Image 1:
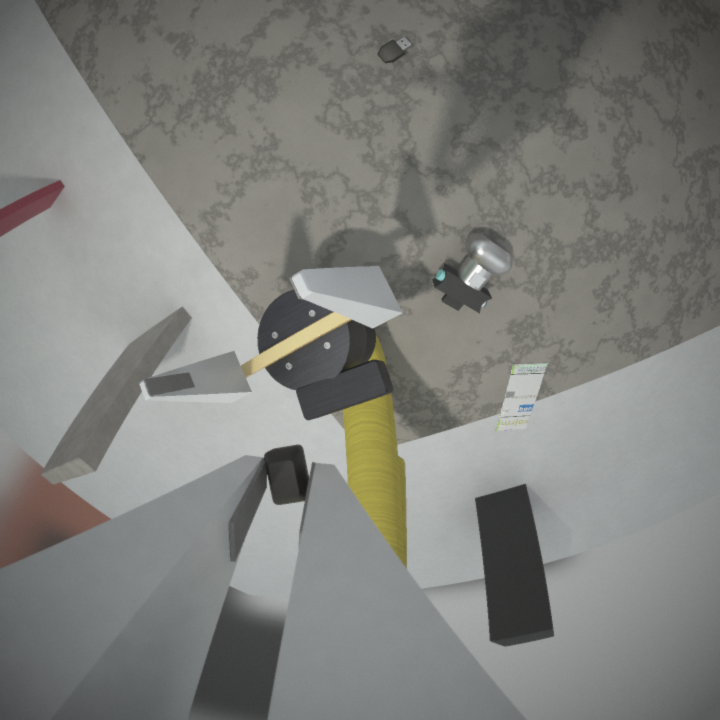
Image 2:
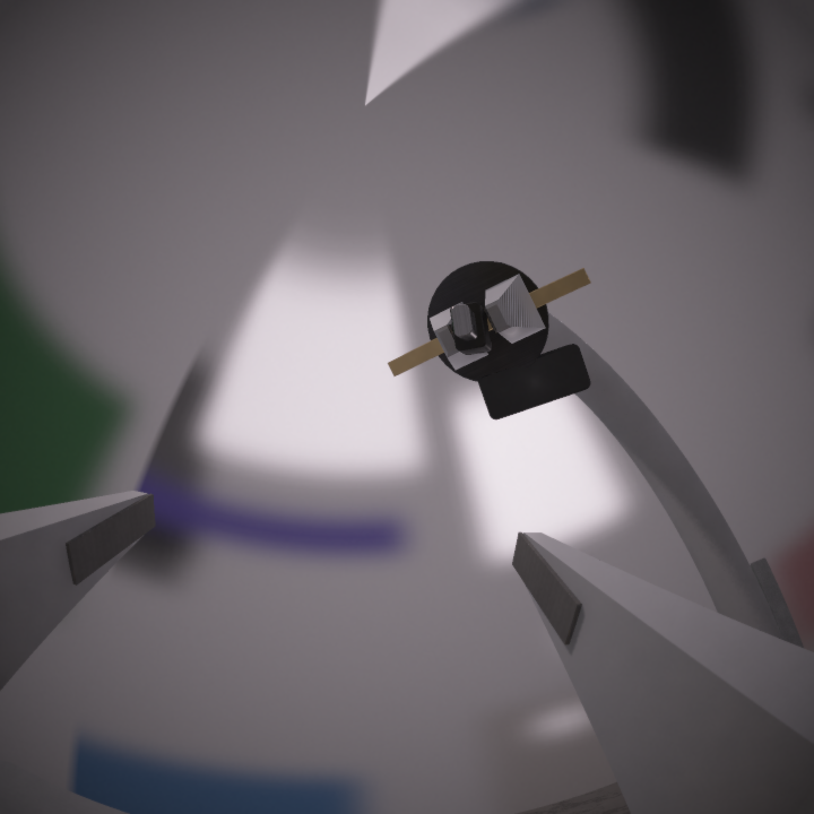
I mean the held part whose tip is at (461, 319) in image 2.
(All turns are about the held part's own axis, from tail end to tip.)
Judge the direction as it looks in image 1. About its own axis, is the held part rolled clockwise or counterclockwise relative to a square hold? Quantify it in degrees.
16 degrees counterclockwise
